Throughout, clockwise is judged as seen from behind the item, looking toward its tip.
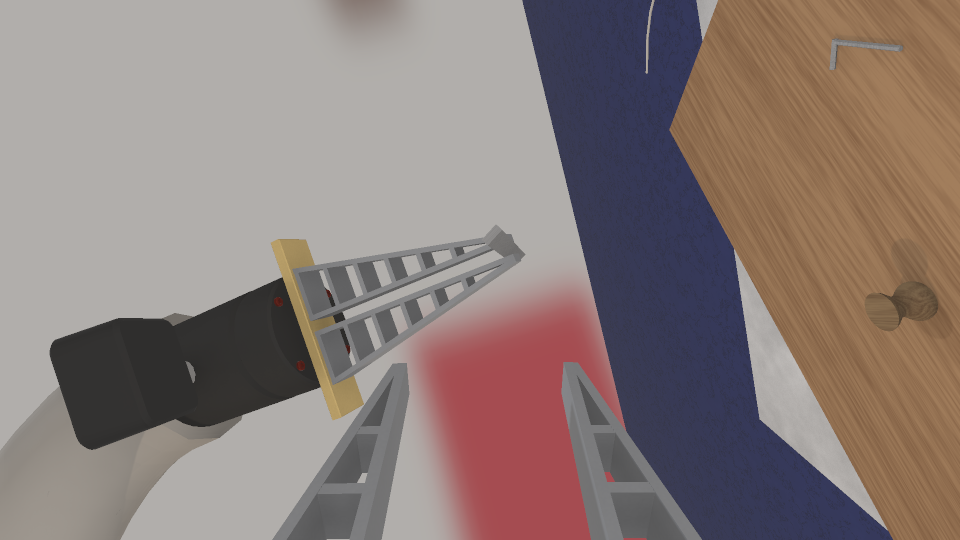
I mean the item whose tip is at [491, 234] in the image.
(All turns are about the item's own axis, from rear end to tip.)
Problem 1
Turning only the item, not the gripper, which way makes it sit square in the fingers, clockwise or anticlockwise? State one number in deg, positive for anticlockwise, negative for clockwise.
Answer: 26.7
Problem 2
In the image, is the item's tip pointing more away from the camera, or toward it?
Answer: toward
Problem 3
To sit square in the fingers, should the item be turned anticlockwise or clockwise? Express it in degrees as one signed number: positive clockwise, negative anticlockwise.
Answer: -26.7
